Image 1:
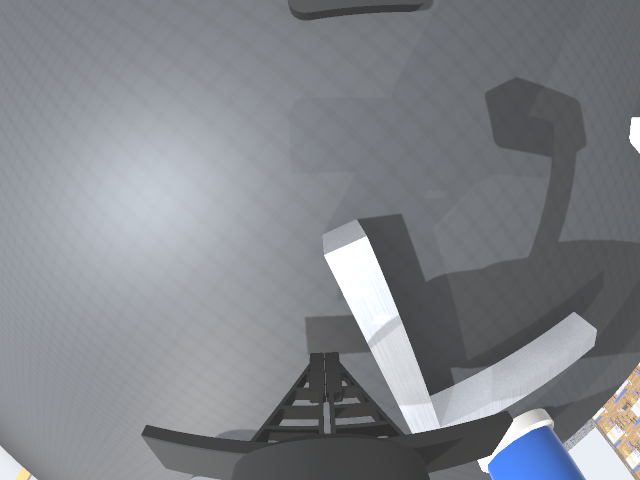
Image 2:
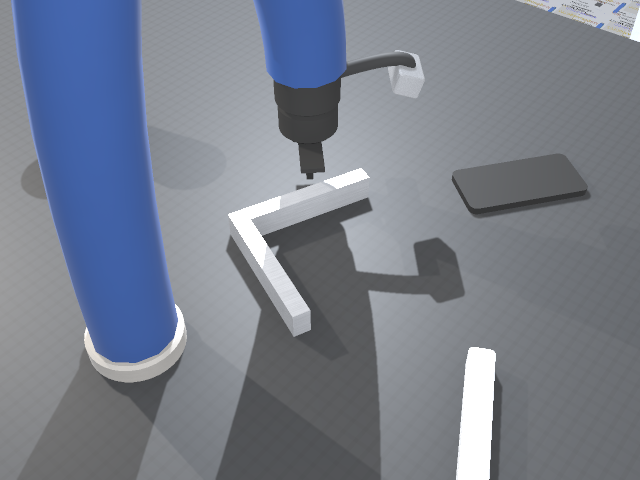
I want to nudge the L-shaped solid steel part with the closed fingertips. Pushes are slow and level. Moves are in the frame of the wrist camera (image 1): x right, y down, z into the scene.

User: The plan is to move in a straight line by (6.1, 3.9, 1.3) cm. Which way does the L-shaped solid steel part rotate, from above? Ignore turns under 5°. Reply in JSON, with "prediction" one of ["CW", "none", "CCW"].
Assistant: {"prediction": "none"}

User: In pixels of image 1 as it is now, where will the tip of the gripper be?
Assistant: (425, 401)
